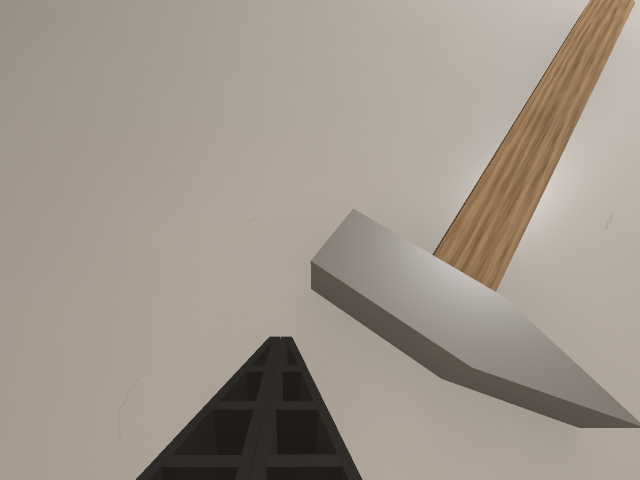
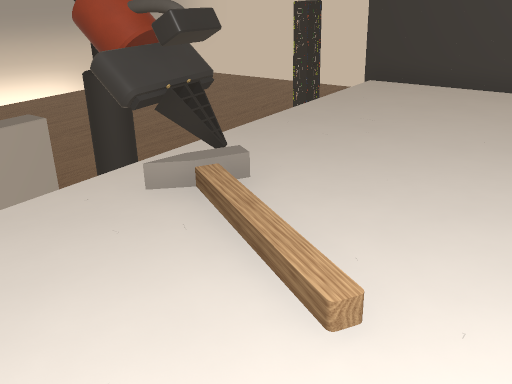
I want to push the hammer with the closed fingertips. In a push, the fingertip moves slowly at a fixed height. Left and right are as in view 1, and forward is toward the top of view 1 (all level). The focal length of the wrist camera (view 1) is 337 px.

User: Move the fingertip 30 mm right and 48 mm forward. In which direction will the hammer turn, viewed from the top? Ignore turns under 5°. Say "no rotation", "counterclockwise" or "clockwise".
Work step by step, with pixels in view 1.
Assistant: The push goes from (281, 348) to (365, 219).
In view 1, it goes mostly up.
The center of mass is at (450, 274). Projected to the push's height, it's at (454, 269).
The push's line passes left of the center of mass.
Pushing up, left of the center of mass, turns it clockwise.
Answer: clockwise
